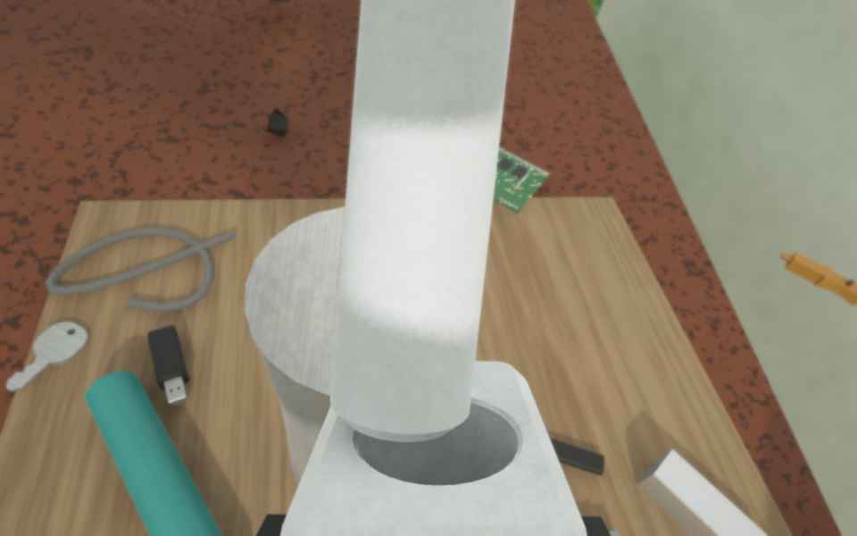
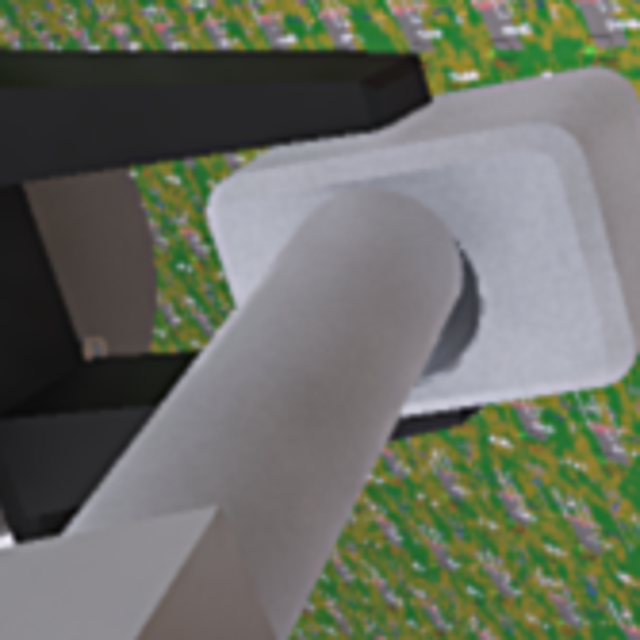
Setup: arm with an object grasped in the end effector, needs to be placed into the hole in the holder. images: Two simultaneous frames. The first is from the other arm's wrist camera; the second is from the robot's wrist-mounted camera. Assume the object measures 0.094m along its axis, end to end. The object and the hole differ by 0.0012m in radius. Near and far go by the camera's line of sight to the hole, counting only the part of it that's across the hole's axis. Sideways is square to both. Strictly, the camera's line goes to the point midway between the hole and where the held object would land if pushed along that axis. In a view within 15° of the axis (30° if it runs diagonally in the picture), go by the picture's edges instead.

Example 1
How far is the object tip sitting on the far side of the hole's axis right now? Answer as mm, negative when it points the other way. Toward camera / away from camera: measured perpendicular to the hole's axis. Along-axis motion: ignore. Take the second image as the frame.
-4.0
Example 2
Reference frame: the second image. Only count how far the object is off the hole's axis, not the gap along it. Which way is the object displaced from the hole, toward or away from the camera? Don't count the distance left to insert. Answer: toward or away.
toward
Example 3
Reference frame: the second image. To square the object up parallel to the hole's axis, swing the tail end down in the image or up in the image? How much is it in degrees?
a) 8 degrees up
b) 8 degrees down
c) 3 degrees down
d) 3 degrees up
a
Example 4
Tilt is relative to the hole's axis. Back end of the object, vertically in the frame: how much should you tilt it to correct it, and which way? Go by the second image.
8°, up
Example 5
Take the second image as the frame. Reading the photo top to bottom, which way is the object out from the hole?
Toward the top
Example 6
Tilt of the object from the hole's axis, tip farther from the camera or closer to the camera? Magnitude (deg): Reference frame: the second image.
2 degrees farther
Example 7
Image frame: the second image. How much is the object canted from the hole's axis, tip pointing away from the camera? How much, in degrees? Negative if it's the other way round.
2
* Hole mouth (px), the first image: (437, 432)
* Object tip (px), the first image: (399, 416)
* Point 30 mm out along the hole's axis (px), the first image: (438, 202)
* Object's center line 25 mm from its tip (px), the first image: (416, 229)
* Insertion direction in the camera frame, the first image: [0.00, 0.98, 0.21]
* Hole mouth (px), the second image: (388, 297)
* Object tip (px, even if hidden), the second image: (382, 258)
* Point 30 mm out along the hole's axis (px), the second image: (264, 421)
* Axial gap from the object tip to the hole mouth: 1.4 mm
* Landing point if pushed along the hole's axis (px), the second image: (387, 253)
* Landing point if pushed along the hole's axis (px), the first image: (399, 426)
